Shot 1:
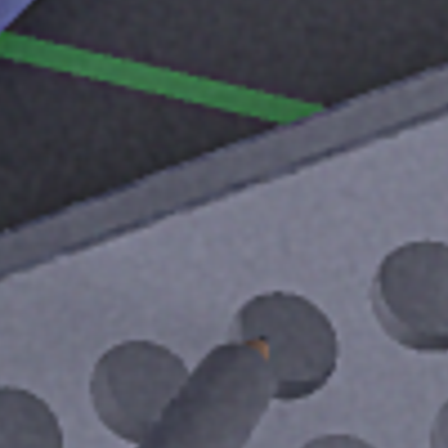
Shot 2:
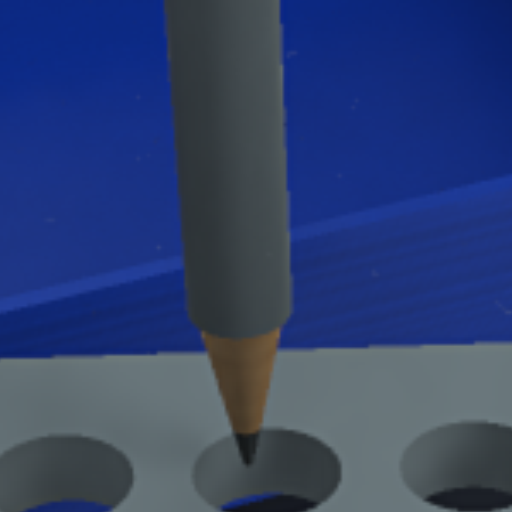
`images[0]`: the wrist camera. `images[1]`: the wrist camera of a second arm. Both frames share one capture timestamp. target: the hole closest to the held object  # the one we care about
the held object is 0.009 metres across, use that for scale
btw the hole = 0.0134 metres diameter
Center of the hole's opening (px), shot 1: (281, 346)
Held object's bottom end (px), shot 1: (264, 339)
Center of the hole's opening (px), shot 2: (267, 473)
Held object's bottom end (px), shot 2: (248, 462)
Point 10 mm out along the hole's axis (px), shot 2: (262, 377)
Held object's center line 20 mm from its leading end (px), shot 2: (237, 265)
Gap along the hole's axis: 0 mm
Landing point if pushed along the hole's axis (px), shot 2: (248, 463)
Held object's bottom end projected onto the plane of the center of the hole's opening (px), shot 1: (264, 339)
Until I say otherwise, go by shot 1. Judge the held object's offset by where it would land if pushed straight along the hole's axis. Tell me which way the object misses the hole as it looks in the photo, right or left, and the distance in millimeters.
Left, 2 millimeters
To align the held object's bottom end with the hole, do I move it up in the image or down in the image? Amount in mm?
1 mm down
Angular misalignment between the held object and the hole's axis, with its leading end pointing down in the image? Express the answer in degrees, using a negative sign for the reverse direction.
-0.1
